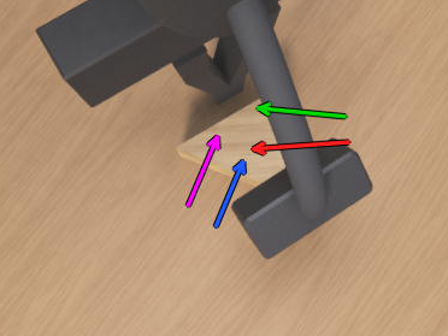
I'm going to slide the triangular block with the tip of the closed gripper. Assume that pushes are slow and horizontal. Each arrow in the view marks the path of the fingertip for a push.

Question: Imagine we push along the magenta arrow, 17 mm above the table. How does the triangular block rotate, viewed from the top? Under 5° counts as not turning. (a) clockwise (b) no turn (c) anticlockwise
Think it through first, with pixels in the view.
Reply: The push goes from [188, 205] to [217, 137].
In the view, it goes mostly up.
The center of mass is at [248, 147].
The push's line passes left of the center of mass.
Pushing up, left of the center of mass, turns it clockwise.
Answer: a
